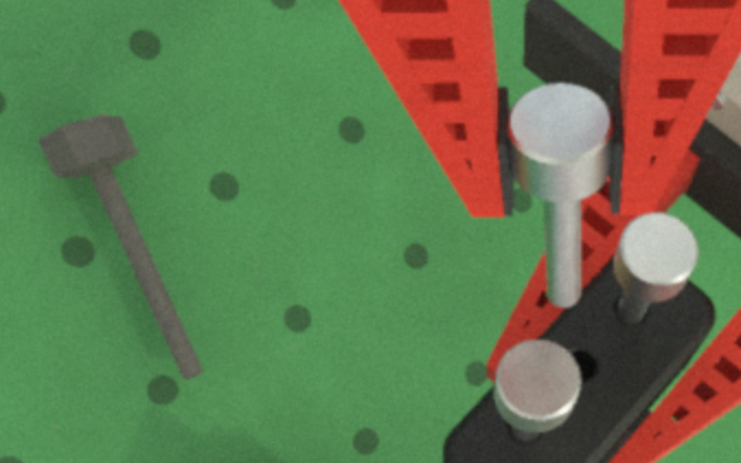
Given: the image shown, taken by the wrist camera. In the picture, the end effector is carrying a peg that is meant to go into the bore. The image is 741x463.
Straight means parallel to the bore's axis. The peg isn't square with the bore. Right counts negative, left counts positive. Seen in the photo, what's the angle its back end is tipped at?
9°

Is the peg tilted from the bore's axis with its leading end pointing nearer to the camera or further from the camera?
nearer

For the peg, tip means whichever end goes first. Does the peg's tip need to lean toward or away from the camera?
It needs to lean away from the camera.

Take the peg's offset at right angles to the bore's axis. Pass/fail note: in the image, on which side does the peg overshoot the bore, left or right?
Left

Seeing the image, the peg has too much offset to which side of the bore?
The left

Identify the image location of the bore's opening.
(580, 365)

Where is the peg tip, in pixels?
(563, 293)

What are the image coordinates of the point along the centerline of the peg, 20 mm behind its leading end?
(562, 216)

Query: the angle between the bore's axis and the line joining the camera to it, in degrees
20°

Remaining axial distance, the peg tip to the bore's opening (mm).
30 mm

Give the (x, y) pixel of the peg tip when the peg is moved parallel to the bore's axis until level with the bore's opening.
(546, 355)

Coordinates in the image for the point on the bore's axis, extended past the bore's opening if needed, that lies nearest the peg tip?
(603, 304)
